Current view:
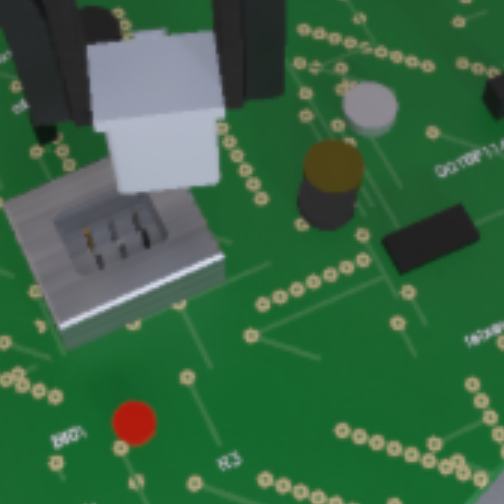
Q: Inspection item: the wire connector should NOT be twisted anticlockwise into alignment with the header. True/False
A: False
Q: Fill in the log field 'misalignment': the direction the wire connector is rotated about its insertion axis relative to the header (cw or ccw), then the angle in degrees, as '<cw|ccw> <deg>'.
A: cw 19
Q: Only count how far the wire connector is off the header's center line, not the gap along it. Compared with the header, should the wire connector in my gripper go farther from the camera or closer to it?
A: It should go closer to the camera.
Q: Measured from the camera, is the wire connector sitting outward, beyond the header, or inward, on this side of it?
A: Outward
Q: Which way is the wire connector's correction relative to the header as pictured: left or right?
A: Left
